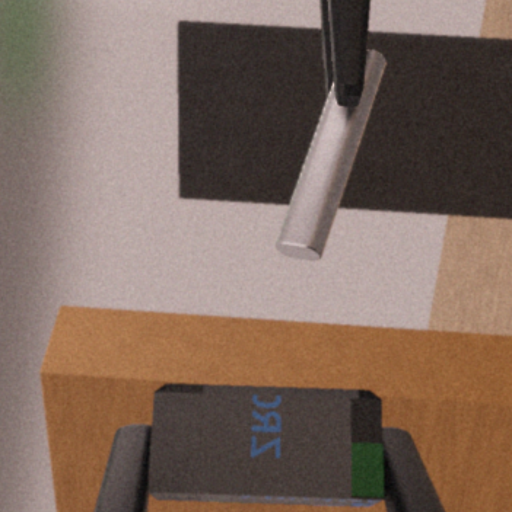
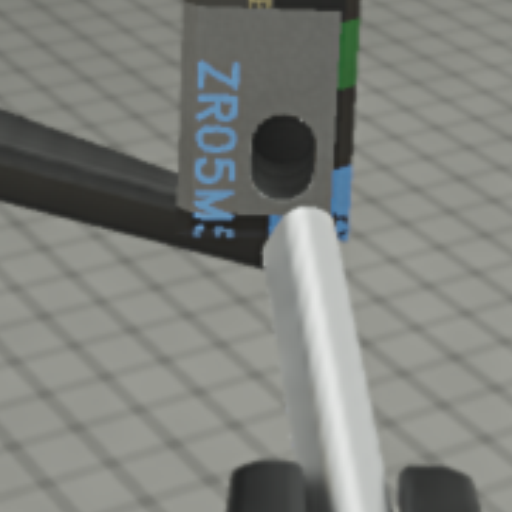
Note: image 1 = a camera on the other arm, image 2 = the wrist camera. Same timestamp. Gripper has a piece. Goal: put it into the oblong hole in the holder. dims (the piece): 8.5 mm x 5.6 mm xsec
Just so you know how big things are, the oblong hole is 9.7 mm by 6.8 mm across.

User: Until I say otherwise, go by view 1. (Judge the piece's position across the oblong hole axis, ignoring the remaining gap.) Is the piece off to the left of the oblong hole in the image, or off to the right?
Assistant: It's off to the left.
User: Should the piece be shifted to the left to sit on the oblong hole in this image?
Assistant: No
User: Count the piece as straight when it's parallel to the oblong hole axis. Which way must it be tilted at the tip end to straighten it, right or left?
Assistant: right
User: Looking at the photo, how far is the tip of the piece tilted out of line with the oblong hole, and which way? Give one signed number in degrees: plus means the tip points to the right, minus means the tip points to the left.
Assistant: -17°
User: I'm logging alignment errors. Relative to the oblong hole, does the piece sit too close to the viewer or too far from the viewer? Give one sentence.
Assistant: It sits too far from the viewer.
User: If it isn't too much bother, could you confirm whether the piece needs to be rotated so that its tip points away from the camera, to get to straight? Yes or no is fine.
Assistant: Yes
